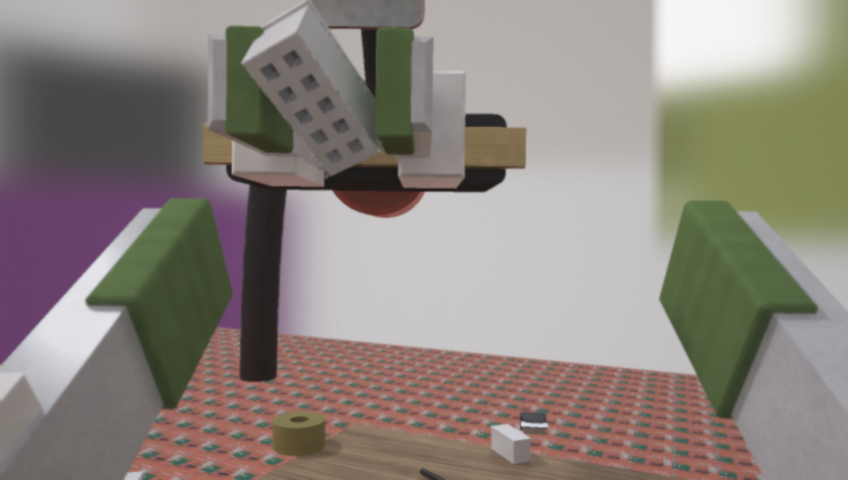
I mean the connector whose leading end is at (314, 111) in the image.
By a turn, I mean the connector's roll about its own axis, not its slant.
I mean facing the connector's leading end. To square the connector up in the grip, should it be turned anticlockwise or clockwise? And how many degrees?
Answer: clockwise, 29 degrees
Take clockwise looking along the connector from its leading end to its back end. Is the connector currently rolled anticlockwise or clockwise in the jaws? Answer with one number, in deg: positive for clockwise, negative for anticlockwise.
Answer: -29
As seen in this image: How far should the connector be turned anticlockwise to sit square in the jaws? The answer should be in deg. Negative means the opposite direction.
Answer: -29
